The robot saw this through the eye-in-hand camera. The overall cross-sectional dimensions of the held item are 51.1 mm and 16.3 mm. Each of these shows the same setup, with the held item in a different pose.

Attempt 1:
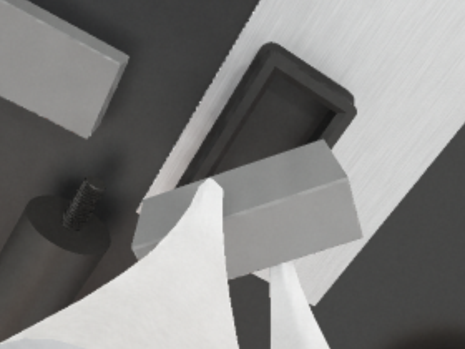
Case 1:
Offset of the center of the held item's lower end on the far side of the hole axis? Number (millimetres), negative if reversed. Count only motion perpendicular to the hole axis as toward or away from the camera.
-4
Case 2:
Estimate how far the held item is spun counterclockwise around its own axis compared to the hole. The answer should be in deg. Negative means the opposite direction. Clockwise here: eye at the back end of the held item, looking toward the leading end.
-40
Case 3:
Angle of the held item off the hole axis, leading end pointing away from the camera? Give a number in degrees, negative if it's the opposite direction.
-2
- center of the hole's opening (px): (257, 170)

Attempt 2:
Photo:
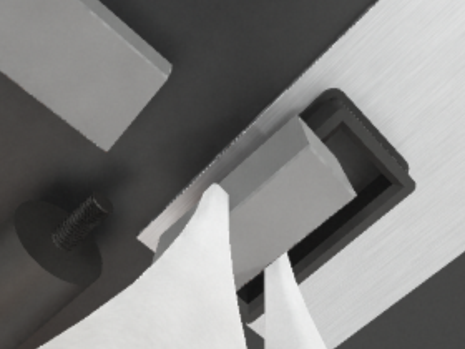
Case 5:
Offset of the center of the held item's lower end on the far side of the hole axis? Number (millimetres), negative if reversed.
-13
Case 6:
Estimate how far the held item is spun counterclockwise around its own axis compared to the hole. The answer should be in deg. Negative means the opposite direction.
-2
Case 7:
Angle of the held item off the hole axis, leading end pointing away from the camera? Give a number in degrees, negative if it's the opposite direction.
2
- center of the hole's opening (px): (291, 227)

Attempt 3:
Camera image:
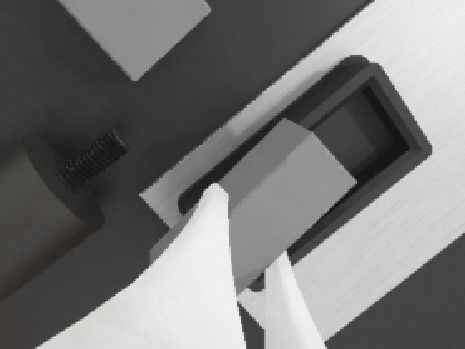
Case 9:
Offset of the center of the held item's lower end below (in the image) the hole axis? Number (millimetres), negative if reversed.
4
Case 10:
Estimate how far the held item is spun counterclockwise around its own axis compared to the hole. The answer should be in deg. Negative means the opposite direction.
5
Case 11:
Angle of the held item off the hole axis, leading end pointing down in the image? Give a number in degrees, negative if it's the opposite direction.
0
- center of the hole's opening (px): (312, 183)
